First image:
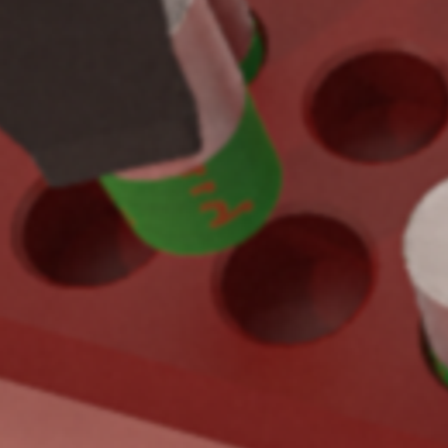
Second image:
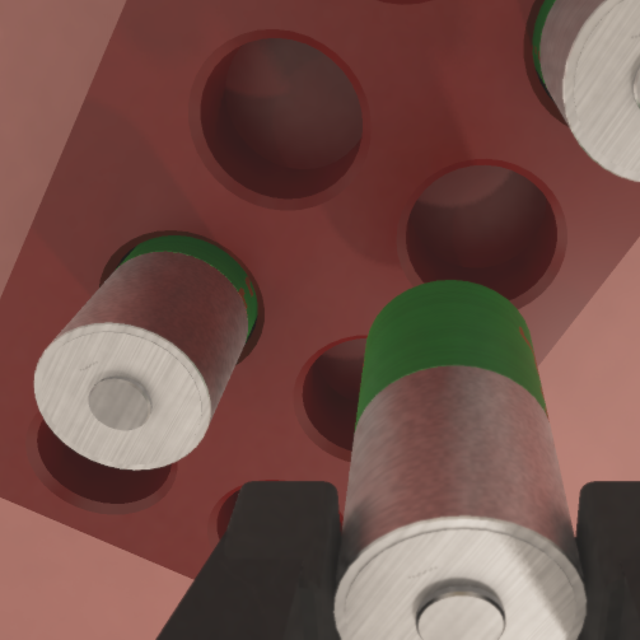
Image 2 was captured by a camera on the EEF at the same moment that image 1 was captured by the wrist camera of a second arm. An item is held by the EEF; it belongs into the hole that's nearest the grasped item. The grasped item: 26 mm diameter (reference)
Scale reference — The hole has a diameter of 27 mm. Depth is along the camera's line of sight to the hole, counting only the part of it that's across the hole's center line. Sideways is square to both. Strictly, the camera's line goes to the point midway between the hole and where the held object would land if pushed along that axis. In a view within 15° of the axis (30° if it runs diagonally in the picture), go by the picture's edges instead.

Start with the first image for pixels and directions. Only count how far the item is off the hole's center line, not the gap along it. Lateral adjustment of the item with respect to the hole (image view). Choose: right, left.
Right

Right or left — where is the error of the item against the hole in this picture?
Left

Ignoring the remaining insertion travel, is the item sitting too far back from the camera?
Yes.

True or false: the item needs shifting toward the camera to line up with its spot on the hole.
True

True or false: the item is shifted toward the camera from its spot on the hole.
False

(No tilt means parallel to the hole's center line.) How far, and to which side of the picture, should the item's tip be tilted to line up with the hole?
2° to the left

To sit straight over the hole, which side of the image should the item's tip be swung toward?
Left
